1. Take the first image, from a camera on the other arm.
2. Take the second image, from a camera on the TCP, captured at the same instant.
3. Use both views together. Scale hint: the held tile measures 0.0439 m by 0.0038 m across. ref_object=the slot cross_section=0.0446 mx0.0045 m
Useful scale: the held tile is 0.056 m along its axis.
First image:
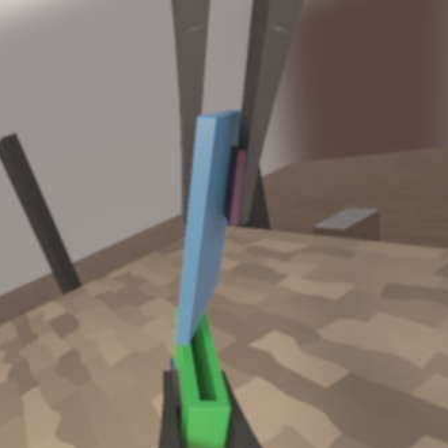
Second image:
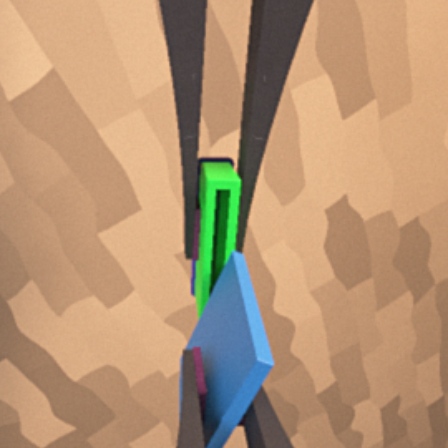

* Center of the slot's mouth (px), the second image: [218, 258]
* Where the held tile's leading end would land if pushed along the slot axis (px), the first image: [198, 316]

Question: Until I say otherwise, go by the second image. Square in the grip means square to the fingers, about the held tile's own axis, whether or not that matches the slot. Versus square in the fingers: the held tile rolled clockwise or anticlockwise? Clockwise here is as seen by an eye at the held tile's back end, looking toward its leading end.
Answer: Clockwise

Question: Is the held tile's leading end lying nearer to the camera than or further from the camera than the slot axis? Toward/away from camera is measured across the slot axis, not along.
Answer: Further

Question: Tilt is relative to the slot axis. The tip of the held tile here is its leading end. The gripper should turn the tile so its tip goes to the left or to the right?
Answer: So the tip goes to the left.
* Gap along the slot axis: 3.0 mm
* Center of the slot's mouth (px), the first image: [198, 347]
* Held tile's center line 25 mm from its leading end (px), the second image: [213, 354]
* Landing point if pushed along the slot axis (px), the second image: [208, 305]
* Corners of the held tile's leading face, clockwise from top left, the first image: [207, 281], [217, 283], [188, 346], [175, 343]
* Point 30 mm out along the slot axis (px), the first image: [207, 249]
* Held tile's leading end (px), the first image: [199, 309]

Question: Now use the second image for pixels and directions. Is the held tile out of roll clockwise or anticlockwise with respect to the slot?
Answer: Clockwise

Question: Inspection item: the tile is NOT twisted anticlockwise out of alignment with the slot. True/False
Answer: True
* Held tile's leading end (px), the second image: [209, 309]

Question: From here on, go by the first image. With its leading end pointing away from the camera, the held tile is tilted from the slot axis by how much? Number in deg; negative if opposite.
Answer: -1.0

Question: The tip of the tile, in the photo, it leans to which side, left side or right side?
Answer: left

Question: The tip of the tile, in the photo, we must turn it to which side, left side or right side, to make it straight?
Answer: right
